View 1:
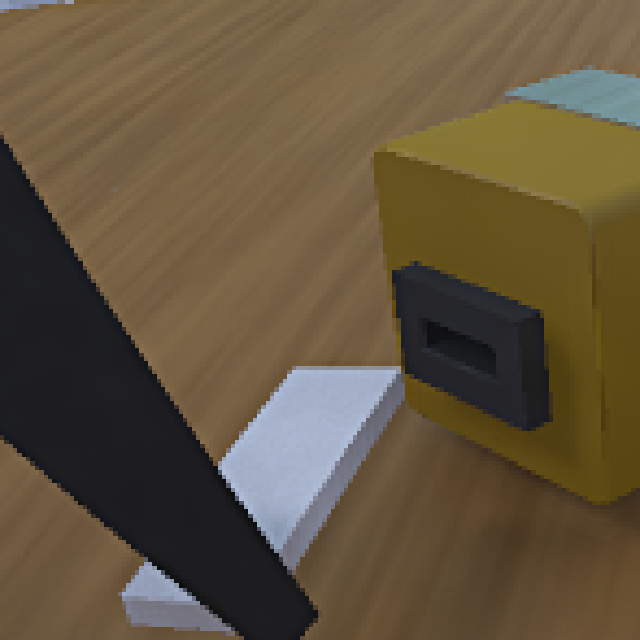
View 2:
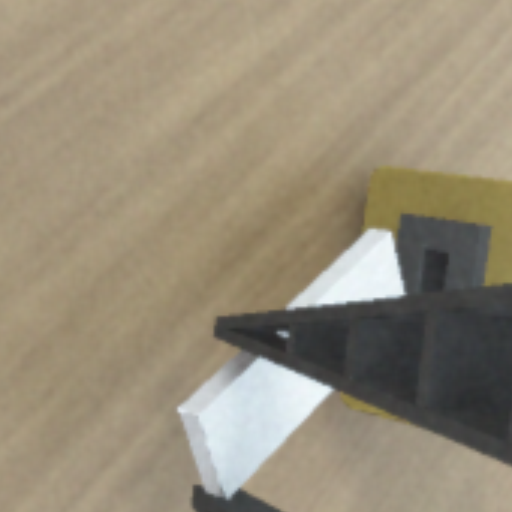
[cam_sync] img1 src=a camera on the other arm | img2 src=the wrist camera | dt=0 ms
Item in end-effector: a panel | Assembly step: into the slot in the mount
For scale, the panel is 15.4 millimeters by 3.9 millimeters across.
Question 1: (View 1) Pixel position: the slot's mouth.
(456, 349)

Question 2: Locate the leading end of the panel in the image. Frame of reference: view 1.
(350, 380)

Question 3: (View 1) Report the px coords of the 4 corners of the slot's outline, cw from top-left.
(420, 319), (492, 350), (495, 381), (423, 348)

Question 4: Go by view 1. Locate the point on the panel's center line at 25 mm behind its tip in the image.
(276, 483)

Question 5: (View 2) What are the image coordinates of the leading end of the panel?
(390, 268)

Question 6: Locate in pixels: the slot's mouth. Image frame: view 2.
(429, 295)

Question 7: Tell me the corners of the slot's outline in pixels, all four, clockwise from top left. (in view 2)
(423, 248), (446, 252), (434, 342), (411, 337)

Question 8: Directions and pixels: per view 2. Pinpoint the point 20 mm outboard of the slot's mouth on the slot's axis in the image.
(370, 292)

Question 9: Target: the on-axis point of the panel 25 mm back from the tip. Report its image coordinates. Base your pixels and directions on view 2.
(305, 353)

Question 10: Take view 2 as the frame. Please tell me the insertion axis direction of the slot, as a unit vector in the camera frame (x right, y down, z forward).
[0.62, 0.11, 0.77]

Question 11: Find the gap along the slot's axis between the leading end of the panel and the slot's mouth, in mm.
15 mm

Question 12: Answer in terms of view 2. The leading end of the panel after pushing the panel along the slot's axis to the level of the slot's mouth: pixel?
(432, 271)

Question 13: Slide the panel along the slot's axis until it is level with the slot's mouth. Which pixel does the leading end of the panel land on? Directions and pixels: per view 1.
(438, 341)

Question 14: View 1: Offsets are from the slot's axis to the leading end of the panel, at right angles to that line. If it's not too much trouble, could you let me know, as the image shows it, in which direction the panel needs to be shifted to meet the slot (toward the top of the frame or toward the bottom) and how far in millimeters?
Toward the bottom of the frame, 2 mm

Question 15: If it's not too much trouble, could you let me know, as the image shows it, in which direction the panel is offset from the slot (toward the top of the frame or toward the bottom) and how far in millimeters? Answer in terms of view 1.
Toward the top of the frame, 2 mm

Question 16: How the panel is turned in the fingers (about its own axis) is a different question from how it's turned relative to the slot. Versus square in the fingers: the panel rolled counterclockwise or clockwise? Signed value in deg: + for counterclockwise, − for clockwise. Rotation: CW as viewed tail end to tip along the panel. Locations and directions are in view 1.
-1

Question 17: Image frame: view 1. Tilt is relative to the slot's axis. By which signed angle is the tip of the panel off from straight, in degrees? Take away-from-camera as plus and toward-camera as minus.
+30°

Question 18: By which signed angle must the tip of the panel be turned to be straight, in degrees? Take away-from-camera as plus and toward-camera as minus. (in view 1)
-30°

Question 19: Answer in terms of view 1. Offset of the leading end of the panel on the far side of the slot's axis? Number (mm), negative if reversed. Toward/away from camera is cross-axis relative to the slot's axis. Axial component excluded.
4

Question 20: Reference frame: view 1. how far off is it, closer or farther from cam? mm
farther, 4 mm

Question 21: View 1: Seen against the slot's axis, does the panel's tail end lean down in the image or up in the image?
Down

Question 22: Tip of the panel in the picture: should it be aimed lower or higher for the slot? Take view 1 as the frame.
lower

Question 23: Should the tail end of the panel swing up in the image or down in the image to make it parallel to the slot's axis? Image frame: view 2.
Up

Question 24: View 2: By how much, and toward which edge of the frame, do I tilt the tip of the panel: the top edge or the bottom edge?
34° toward the bottom edge
